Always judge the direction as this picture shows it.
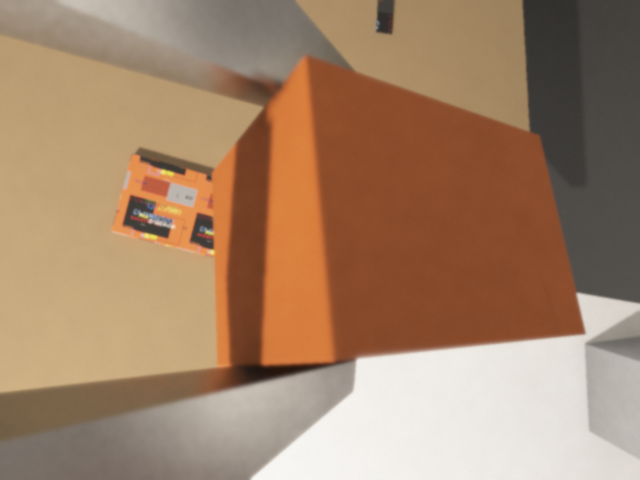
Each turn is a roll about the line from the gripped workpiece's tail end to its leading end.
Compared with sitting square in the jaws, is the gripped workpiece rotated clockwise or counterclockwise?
counterclockwise
